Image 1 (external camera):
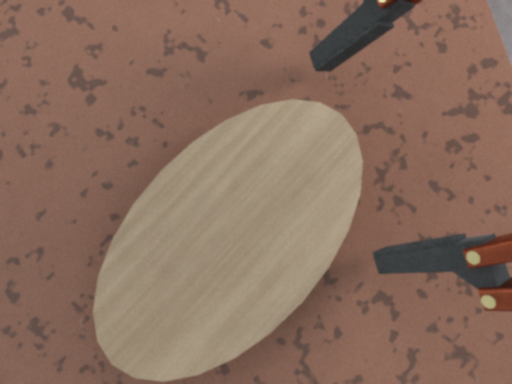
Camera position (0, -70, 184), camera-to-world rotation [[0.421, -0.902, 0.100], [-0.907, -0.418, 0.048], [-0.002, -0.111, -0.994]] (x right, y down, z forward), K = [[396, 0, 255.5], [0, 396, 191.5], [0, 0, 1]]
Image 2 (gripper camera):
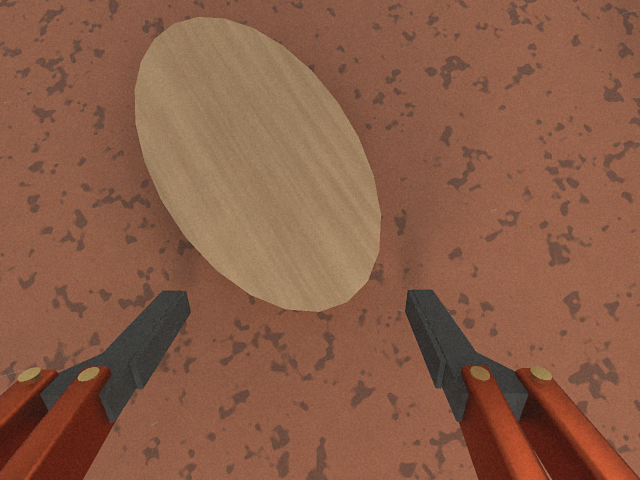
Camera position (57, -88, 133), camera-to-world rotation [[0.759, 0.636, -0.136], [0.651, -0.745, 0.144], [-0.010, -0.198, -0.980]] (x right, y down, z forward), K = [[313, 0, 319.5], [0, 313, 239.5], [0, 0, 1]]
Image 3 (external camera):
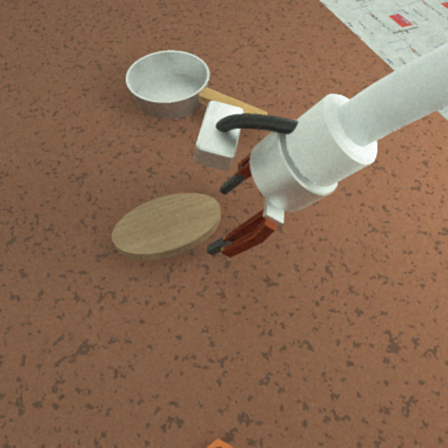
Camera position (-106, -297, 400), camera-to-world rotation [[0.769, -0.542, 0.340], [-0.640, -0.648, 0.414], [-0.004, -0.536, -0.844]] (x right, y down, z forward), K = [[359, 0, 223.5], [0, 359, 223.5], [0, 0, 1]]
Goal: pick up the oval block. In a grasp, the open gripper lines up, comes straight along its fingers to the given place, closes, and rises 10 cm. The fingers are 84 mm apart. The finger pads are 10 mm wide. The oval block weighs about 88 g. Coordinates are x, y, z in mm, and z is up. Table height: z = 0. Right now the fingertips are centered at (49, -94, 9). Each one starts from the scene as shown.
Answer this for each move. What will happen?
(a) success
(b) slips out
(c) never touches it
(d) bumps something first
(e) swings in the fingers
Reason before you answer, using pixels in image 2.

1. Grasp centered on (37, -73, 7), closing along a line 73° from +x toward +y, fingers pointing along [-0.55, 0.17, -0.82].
Open fingertips: (217, 298) and (393, 191)
Their height above the table: 7 mm
Way in: clear.
The fingers overlap it by 14 mm from their tips.
Width at the pads: 66 mm
Once gripped, the pads press on it about 25° from head-on.
Weight: about 88 g
Center of mass: (256, 158)
The pads can hold that.
Answer: a

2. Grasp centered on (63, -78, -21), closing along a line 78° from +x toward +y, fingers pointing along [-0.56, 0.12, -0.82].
Open fingertips: (273, 350) and (411, 243)
Their height above the table: -21 mm
Way in: a finger hits the table at (472, 259).
Answer: d

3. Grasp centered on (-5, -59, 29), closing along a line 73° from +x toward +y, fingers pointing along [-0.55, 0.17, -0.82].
Open fingertips: (140, 186) and (340, 75)
Their height above the table: 29 mm
Way in: clear.
Between the pads: nothing. They close 12 mm short of it.
Answer: c

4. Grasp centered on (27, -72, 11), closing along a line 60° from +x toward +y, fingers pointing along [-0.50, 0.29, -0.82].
Open fingertips: (189, 256) and (387, 189)
Their height above the table: 11 mm
Way in: clear.
The fingers overlap it by 10 mm from their tips.
Width at the pads: 74 mm
Once gripped, the pads press on it about 20° from head-on.
Weight: about 88 g
Center of mass: (256, 158)
The pads can hold that.
Answer: a

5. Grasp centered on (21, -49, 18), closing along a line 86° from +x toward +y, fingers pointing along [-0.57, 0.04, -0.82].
Open fingertips: (237, 240) and (387, 96)
Their height above the table: 18 mm
Way in: a finger hits the oval block at (228, 266).
Answer: d

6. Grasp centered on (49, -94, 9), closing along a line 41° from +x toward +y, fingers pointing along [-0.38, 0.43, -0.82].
Open fingertips: (189, 301) and (405, 300)
Their height above the table: 9 mm
Way in: clear.
The fingers overlap it by 8 mm from their tips.
They meet a corner or a slope.
That's too steep for friction to hold.
Answer: b

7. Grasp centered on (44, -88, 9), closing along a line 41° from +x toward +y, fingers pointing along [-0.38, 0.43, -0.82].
Open fingertips: (190, 283) and (403, 282)
Their height above the table: 9 mm
Way in: clear.
The fingers overlap it by 12 mm from their tips.
They meet a corner or a slope.
That's too steep for friction to hold.
Answer: b

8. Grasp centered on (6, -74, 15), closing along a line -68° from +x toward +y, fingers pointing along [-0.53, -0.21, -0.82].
Open fingertips: (206, 292) and (284, 100)
Their height above the table: 15 mm
Way in: a finger hits the oval block at (304, 86).
Answer: d
